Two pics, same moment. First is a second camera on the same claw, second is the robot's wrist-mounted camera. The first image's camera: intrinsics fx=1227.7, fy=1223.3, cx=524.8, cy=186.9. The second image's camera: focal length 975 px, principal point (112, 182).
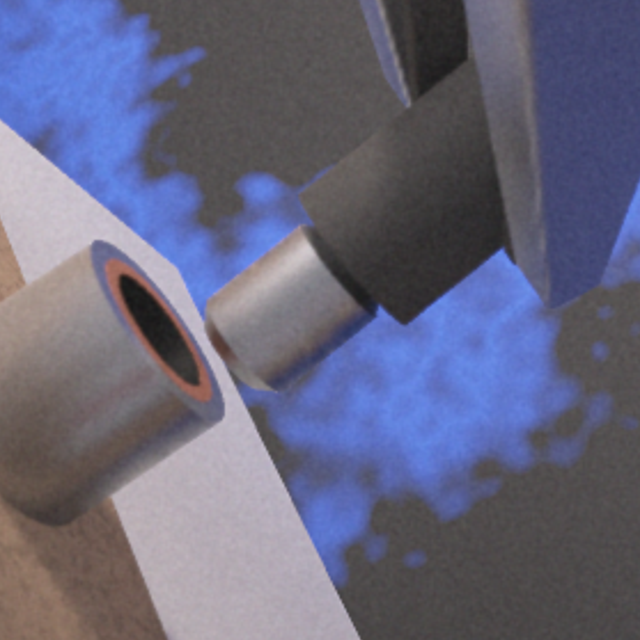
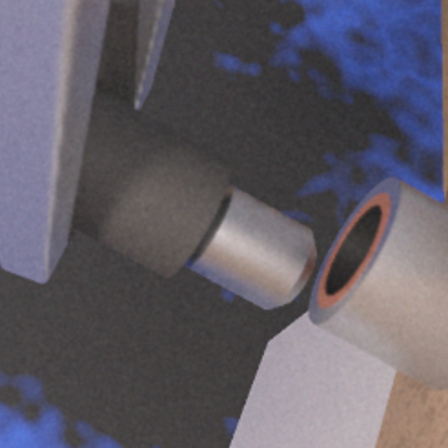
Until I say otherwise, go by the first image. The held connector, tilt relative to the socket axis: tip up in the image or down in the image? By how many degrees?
down, 5°

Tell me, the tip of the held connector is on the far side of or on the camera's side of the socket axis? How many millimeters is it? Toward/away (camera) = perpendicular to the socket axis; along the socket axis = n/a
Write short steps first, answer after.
The first image: tip at (232, 356), socket at (159, 330)
The second image: tip at (298, 275), socket at (352, 250)
Let g be the gap along the axis, d the offset away from the first image's camera, and s the offset downward in the first image
s ≈ 5.4 mm
In the first image it looks 3.8 mm out along the axis: 0.97 g + 0.24 d - 0.01 s = 3.8
In the second image it looks 5.7 mm across the axis (down is positive): 0.94 d - 0.33 s = 5.7
Solving: g = 2.0 mm, d = 8.0 mm
So: far side, 8.0 mm

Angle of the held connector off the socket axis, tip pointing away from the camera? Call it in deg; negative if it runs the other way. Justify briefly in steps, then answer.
If it were straight, the held connector would be seen about 78° from end-on
It's seen about 76° from end-on
Its tail end leans 78 - 76 = 2° towards the camera, so its tip points away from the camera
So: +2

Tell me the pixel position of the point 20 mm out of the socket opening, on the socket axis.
(358, 197)

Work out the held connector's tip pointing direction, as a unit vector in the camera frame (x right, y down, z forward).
[-0.78, 0.63, -0.03]

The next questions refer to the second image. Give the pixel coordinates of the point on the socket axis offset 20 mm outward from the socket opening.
(194, 162)

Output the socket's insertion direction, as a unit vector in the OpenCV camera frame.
[0.88, 0.48, 0.03]

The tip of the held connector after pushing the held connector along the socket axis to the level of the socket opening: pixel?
(313, 283)

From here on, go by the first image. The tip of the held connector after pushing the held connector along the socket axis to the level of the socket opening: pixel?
(213, 368)
